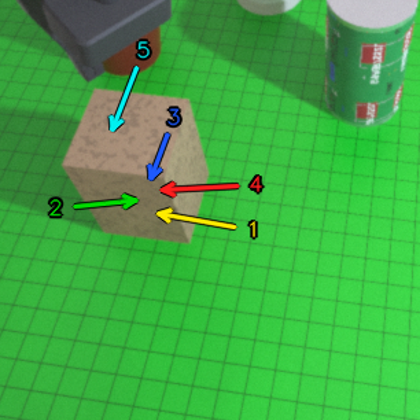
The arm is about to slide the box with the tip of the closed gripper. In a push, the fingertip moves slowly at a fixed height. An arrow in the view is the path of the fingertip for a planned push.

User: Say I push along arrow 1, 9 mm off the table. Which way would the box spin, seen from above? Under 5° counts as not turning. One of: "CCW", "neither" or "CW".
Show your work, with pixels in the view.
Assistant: The push goes from (234, 227) to (158, 213).
In the view, it goes mostly left.
The center of mass is at (144, 169). Projected to the push's height, it's at (155, 196).
The push's line passes below the center of mass.
Pushing left, below the center of mass, turns it clockwise.
Answer: CW
